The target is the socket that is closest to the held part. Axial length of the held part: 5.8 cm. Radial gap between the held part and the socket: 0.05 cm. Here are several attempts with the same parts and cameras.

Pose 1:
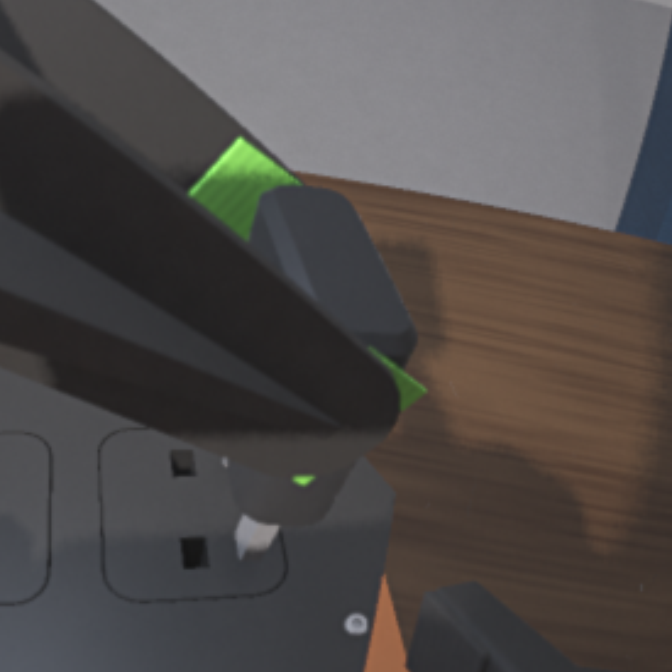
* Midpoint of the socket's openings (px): [188, 505]
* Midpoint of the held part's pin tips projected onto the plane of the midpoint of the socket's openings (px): [237, 507]

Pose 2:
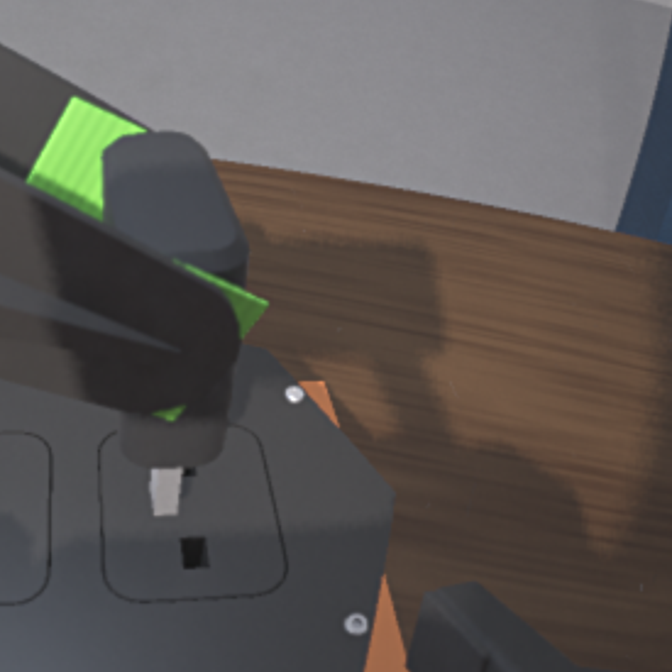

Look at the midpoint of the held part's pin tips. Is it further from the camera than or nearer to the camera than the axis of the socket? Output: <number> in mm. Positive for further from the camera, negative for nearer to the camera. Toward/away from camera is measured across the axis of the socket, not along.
4.5
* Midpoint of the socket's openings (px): [188, 505]
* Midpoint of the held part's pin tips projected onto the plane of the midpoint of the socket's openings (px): [153, 484]
